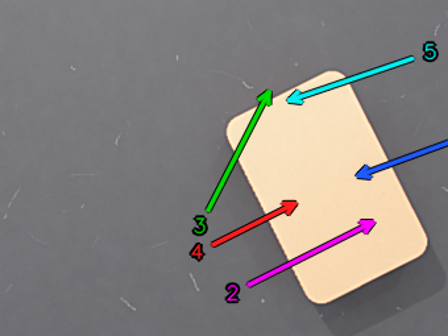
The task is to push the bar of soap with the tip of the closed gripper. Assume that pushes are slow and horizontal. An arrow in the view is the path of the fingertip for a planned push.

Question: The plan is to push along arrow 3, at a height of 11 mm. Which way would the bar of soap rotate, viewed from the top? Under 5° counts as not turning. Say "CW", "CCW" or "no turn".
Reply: CW
